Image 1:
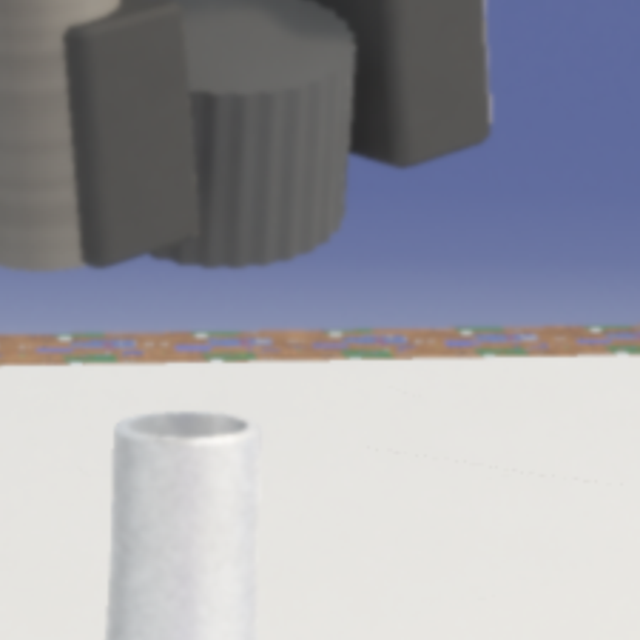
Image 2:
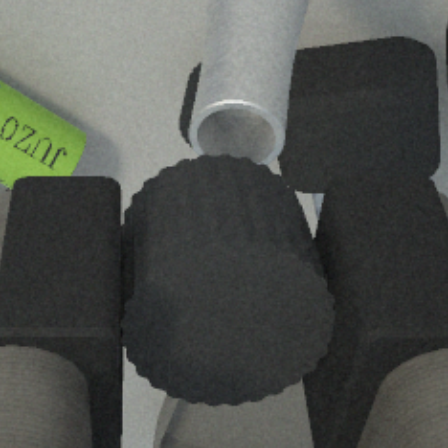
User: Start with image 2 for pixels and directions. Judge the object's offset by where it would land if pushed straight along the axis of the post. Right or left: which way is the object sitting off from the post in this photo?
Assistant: left
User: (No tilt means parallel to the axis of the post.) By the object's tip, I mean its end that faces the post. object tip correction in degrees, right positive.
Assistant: 11
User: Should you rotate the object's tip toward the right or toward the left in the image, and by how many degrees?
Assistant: Toward the right, 11°
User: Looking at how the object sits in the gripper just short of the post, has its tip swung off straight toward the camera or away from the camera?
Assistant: Its tip has swung 17° away from the camera.
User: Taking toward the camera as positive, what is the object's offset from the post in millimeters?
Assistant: 2 mm
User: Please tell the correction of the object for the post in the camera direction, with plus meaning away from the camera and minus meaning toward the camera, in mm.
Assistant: +2 mm
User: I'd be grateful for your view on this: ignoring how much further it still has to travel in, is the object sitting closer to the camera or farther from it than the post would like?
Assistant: closer
